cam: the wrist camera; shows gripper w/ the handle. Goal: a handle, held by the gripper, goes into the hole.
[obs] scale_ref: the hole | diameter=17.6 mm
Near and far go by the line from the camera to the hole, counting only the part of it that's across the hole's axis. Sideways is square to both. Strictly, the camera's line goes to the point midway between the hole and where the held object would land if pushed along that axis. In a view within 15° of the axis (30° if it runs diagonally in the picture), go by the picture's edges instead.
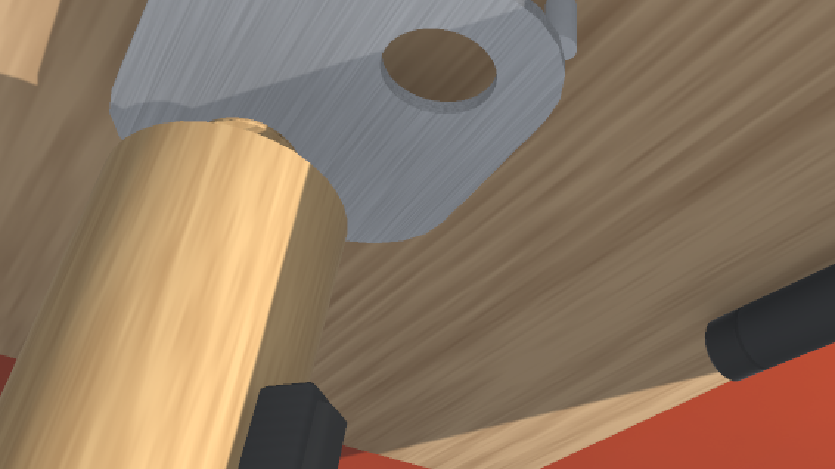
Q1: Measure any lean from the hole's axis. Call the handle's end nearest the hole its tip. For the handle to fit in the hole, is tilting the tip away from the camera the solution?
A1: No

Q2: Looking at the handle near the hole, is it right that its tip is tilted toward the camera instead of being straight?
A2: No

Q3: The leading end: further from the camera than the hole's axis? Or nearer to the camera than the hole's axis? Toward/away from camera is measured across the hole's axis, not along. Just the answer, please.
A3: Further

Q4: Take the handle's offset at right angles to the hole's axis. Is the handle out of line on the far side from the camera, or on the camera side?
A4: On the far side from the camera, 16.1 mm.

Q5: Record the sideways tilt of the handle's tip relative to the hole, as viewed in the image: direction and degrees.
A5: Right, 2°

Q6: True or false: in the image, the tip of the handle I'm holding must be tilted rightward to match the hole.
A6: False
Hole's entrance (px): (439,73)
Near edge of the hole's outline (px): (451,31)
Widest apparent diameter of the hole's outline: 118 px
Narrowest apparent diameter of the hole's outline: 83 px
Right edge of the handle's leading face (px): (297,166)
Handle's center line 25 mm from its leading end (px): (204,281)
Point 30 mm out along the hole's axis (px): (420,234)
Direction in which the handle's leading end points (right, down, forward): [-0.02, -0.77, 0.63]
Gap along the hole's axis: 10.3 mm
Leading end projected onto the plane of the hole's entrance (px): (260,104)
